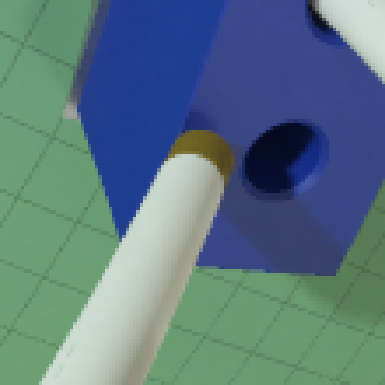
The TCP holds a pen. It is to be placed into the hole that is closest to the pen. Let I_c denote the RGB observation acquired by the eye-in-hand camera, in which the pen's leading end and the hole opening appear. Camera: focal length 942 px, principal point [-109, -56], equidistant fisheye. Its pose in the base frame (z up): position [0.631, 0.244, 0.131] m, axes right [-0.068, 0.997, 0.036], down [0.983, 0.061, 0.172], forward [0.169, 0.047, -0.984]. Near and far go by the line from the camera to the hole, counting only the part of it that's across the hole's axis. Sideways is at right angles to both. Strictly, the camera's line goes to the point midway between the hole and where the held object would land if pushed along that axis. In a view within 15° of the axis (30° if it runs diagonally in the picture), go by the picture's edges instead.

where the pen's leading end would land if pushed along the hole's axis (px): [199, 148]
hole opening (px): [285, 162]
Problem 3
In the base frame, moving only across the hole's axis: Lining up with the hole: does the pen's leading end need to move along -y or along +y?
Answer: +y
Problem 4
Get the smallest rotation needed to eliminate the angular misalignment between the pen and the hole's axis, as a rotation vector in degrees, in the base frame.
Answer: [-29, 0, 5]
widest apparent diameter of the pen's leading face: 50 px
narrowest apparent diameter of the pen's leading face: 44 px
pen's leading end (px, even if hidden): [203, 155]
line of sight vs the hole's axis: 41.0 degrees
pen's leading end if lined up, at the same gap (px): [289, 169]
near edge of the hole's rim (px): [270, 134]
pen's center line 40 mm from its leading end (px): [123, 323]
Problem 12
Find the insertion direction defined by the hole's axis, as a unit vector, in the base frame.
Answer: [-0.18, 0.02, -0.98]
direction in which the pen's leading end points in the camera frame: [0.49, -0.27, 0.83]
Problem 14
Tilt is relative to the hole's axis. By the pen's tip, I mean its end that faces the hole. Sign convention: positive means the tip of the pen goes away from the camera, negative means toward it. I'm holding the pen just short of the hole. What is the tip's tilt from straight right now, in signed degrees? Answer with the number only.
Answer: 19.7
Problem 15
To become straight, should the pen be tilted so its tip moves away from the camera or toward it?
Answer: It should be tilted so its tip moves toward the camera.
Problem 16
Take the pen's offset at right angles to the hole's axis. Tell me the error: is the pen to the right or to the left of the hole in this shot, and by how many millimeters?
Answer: To the left, 9.8 millimeters
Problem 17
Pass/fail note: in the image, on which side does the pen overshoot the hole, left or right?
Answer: Left
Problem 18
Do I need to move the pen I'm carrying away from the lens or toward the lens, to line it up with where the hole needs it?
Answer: I need to move it away from the lens.
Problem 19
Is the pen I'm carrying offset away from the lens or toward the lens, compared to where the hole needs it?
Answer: It's offset toward the lens.
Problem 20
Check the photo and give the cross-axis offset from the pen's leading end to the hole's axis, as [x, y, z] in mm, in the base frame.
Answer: [2.3, 14.6, -0.1]
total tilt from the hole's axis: 29.2 degrees
